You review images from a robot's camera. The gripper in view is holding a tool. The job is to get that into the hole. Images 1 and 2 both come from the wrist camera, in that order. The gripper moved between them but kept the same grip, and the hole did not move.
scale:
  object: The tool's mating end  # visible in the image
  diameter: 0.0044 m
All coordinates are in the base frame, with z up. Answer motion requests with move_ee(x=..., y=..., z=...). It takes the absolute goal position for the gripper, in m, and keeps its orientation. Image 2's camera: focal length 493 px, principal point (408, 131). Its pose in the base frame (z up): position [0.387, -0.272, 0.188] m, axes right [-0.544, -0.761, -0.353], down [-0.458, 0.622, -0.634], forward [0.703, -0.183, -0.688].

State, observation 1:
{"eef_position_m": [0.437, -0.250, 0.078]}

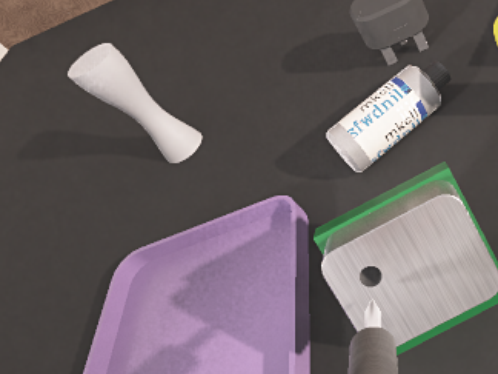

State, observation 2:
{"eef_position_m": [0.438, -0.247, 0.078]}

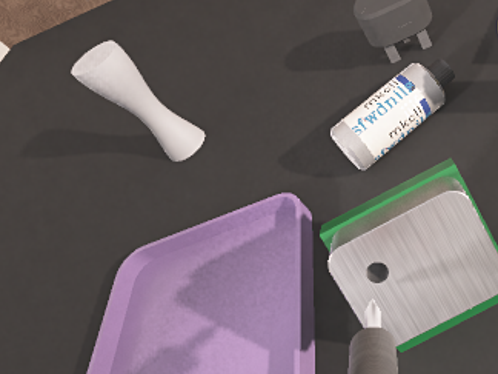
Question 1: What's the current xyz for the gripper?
[0.438, -0.247, 0.078]
